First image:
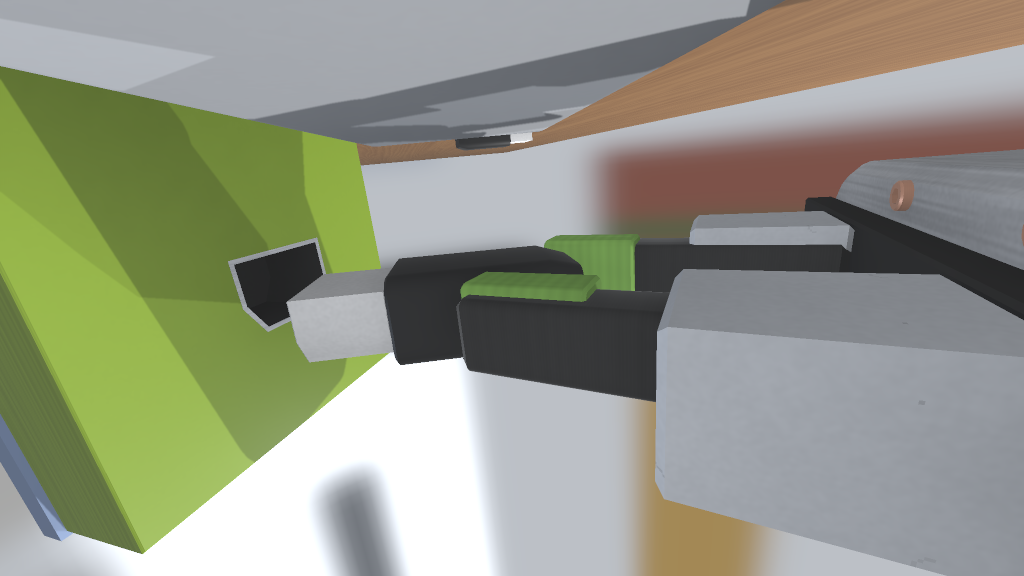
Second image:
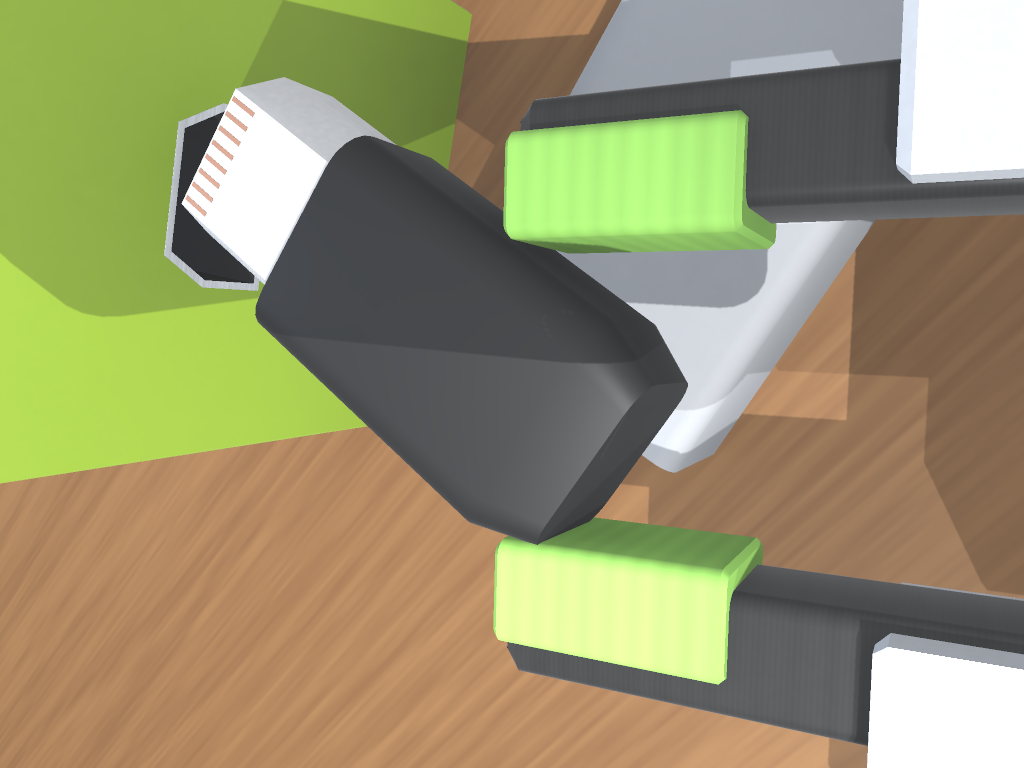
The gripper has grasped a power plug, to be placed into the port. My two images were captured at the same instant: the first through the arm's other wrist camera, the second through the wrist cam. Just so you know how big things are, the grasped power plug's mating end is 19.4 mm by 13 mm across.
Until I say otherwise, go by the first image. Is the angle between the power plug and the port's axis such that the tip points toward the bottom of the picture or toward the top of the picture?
down
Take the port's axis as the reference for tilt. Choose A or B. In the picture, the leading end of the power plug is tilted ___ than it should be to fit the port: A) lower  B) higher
A
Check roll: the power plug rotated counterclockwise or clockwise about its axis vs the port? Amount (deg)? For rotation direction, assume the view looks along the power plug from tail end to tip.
clockwise, 1.0°
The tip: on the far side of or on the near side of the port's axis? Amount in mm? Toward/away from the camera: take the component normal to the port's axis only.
near side, 2.5 mm
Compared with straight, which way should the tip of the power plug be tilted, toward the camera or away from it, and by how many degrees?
Away from the camera, 23.6°
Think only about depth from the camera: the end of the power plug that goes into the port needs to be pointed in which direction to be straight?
Away from the camera
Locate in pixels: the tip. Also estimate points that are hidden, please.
(313, 317)
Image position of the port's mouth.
(287, 283)
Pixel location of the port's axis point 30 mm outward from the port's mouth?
(410, 283)
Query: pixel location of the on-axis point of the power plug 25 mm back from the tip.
(439, 303)
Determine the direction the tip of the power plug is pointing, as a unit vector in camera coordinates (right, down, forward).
[-0.99, 0.11, -0.11]
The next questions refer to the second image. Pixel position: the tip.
(252, 158)
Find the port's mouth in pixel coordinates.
(222, 198)
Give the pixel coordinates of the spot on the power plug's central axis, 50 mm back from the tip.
(588, 440)
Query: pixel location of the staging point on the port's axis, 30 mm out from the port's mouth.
(426, 231)
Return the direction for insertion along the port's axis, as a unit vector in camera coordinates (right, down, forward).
[-0.87, -0.21, 0.44]
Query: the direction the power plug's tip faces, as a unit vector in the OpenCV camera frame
[-0.71, -0.60, 0.36]
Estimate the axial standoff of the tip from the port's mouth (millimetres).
9.5 mm
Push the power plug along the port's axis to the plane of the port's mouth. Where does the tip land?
(191, 150)
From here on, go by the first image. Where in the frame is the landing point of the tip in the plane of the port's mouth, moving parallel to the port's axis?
(276, 316)
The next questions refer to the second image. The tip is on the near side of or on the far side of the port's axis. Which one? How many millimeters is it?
near side, 5.4 mm
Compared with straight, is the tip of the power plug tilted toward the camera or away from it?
The tip is tilted 2.7° away from the camera.
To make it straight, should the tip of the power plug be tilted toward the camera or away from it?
The tip should be tilted 2.7° toward the camera.
